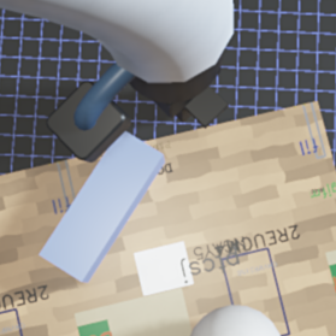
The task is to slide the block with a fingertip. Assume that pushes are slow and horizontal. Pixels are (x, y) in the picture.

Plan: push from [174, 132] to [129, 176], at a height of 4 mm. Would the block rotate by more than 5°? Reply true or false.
false
